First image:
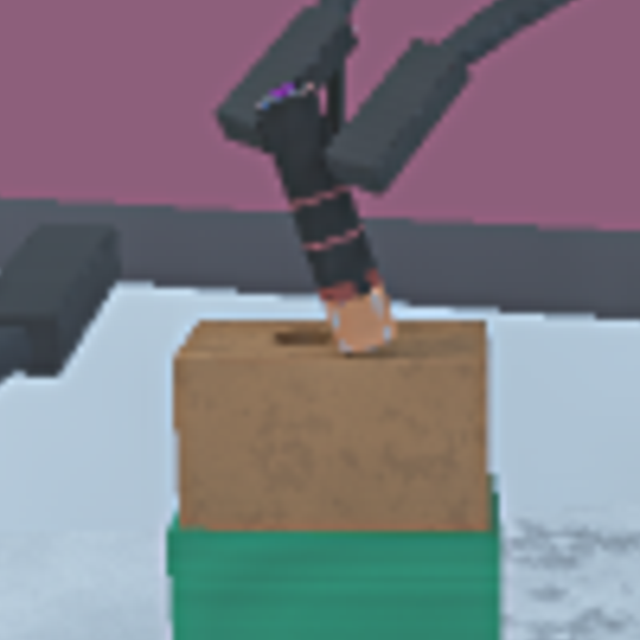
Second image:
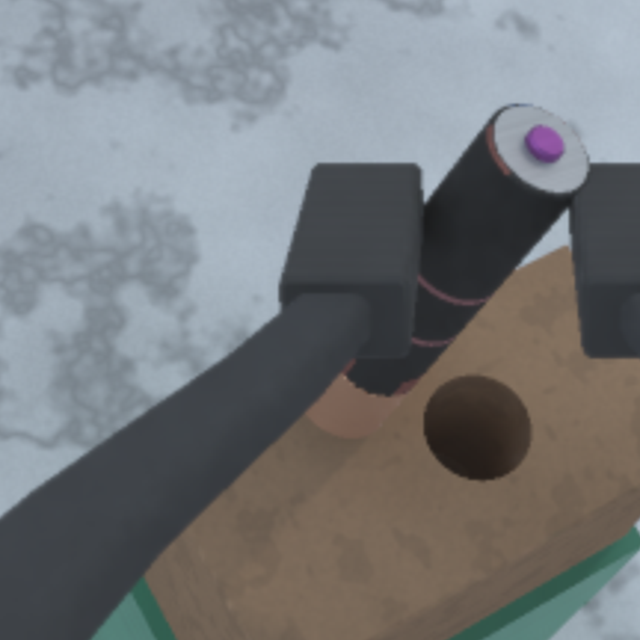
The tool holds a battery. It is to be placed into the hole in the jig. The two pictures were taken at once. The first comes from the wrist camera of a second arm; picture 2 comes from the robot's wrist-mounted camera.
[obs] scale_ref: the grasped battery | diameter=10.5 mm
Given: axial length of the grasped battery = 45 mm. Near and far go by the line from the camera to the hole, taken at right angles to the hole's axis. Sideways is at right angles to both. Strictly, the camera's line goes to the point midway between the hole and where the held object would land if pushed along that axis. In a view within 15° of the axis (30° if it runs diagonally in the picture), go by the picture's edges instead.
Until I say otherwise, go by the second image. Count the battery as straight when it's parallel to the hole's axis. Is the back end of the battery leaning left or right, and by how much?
Right, 9°

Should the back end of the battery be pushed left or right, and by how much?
Left, 9°

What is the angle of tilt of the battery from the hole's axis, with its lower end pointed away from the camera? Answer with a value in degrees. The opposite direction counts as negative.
-16

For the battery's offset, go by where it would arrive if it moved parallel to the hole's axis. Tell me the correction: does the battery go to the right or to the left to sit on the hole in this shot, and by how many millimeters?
To the right, 14.4 millimeters

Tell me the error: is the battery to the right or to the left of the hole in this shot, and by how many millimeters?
To the left, 14.4 millimeters

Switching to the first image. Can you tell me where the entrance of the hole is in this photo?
(303, 338)

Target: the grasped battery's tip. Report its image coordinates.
(369, 342)

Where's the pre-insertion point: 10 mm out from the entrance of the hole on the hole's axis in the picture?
(302, 282)

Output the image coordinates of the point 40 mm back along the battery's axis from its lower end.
(292, 117)

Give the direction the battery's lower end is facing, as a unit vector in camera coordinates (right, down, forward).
[0.31, 0.94, 0.16]

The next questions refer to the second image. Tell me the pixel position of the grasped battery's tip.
(339, 395)

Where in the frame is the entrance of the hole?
(477, 427)

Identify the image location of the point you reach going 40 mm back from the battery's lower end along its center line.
(520, 174)

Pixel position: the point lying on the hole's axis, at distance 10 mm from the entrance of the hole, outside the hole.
(499, 392)

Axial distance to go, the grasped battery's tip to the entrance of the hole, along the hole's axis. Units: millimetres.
1.6 mm

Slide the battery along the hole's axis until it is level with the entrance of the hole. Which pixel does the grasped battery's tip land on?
(337, 401)

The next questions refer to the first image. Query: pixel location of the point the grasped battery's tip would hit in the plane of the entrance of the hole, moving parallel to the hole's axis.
(369, 351)
